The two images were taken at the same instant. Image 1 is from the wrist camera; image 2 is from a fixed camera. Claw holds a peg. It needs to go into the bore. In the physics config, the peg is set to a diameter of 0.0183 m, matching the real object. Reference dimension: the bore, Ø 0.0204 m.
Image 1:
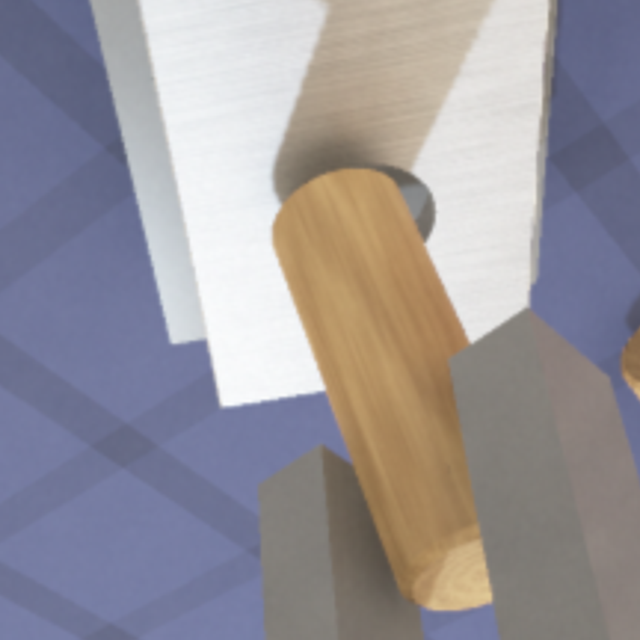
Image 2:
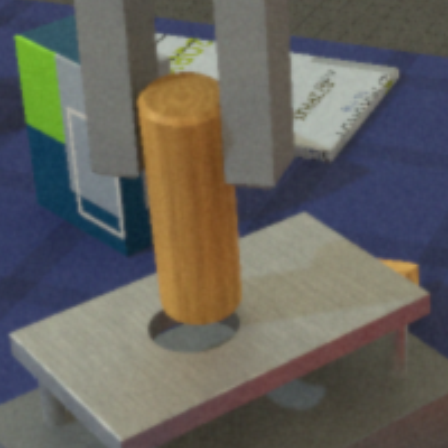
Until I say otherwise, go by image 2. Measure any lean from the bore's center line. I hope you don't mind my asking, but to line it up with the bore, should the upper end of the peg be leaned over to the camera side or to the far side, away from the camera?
Far side

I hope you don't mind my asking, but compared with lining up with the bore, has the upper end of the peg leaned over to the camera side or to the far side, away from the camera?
Camera side

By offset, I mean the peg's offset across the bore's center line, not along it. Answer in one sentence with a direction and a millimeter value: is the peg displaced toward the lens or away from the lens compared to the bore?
It is displaced 5.9 mm away from the lens.

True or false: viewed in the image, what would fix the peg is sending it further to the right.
False

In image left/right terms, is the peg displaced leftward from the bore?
No
